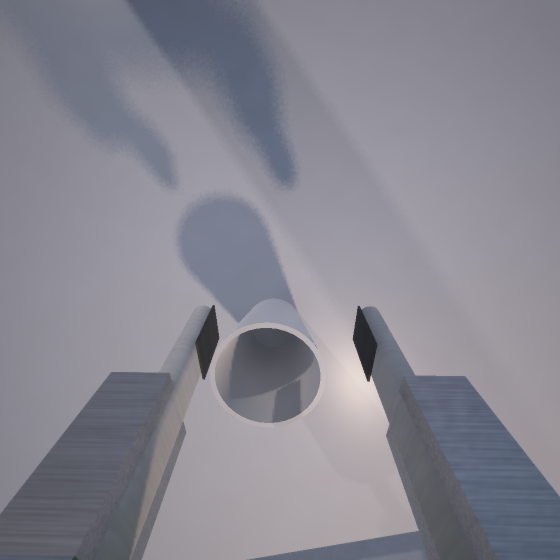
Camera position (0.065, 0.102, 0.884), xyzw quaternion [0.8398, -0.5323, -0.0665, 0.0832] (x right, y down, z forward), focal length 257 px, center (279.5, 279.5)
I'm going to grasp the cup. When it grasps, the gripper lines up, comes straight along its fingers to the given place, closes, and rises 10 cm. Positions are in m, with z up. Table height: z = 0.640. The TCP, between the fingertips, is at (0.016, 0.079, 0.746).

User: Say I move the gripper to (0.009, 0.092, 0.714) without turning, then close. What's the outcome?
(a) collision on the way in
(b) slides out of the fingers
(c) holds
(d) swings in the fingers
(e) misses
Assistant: b

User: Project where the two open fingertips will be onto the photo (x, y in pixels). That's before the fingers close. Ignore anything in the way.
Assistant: (208, 306) and (321, 307)

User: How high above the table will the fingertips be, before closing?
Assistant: 0.074 m
